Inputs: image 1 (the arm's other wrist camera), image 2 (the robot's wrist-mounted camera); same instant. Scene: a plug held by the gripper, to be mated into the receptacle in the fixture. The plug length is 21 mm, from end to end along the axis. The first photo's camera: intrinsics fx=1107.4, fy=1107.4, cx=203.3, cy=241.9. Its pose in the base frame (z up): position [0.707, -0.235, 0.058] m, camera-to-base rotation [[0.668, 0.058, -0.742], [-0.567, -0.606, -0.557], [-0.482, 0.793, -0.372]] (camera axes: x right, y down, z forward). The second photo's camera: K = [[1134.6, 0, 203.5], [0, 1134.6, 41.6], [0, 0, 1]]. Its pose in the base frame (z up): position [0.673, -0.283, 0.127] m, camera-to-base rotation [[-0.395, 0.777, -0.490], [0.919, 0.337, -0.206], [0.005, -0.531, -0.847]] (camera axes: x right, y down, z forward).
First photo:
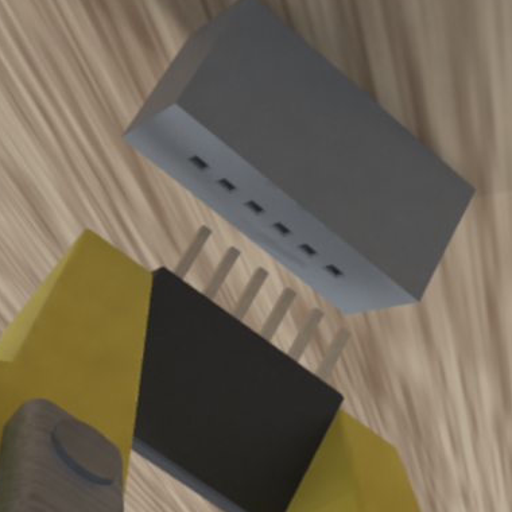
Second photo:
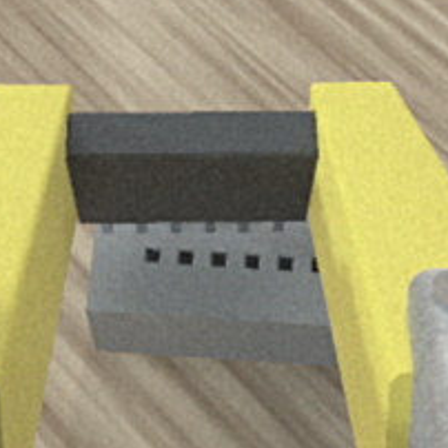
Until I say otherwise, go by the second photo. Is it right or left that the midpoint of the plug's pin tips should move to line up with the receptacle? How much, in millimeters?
right, 5 mm

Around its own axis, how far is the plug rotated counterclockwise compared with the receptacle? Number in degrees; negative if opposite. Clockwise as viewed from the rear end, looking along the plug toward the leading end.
4

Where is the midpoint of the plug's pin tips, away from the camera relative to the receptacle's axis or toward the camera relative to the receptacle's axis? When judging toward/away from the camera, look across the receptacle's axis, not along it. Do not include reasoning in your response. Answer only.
away

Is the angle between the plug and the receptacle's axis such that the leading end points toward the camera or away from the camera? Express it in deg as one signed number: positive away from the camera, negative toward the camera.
0

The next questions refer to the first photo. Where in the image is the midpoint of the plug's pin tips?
(276,280)

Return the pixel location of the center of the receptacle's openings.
(267,218)

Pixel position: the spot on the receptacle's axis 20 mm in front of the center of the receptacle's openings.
(165,393)

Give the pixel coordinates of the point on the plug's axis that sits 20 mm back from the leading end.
(176,457)

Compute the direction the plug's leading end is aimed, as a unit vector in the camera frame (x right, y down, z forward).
[0.48, -0.79, 0.37]

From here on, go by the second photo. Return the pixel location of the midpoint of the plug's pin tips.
(192,228)

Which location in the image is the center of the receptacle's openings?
(235,260)

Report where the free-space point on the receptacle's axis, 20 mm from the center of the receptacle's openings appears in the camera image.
(242,178)

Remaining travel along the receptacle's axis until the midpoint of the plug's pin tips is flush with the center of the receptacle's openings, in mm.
4 mm

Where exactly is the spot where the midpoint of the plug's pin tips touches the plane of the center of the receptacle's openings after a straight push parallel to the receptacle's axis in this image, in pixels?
(193,242)

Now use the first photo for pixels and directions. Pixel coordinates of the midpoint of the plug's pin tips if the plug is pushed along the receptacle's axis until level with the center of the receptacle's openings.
(294,249)

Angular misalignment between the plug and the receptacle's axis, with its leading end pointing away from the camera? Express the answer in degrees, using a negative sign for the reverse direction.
0
